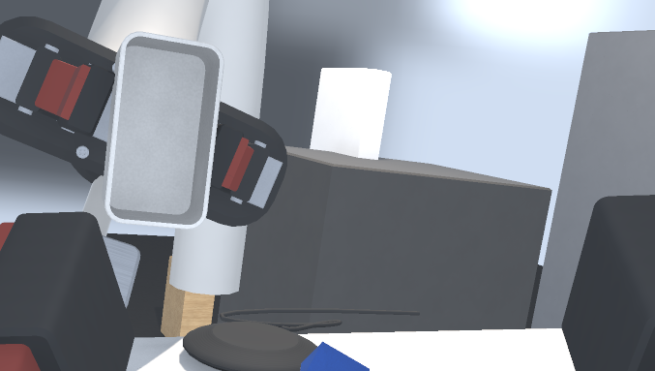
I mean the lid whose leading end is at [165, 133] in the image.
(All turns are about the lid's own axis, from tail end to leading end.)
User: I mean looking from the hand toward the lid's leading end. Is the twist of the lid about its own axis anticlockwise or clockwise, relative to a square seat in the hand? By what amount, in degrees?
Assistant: Clockwise, 17°

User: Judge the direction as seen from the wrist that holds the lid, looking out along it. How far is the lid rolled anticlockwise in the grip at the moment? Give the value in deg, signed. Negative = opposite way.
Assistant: -17
